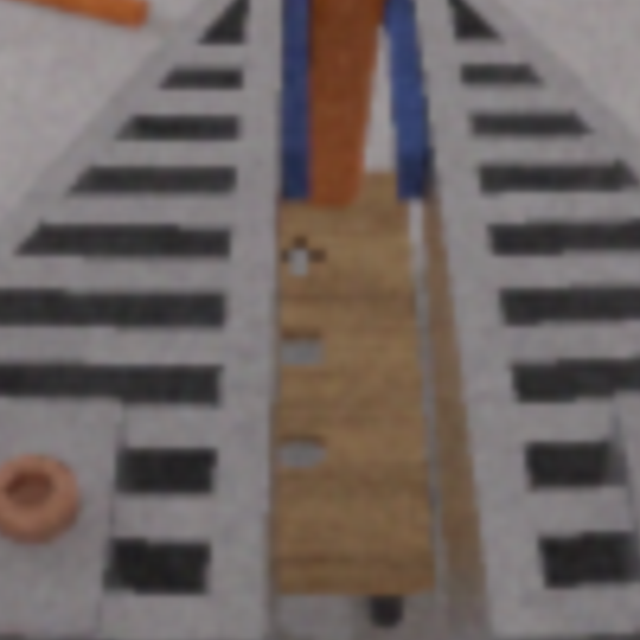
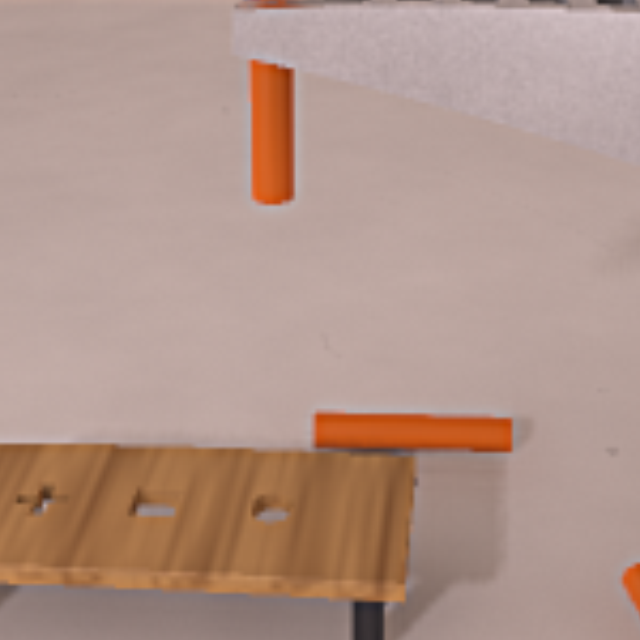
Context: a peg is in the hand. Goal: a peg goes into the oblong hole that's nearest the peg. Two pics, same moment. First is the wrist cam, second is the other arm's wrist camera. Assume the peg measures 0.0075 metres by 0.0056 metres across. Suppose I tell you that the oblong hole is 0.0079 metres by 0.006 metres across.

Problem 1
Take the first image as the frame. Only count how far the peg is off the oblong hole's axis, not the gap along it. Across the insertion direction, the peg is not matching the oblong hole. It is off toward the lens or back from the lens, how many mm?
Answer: Toward the lens, 1.1 mm.
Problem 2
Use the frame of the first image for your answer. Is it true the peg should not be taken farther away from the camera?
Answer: No
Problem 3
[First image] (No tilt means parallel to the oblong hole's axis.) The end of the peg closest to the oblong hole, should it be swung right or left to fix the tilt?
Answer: It should be swung right.
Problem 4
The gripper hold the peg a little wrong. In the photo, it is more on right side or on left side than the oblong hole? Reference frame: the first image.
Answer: Right side
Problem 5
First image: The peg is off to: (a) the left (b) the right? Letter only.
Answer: b
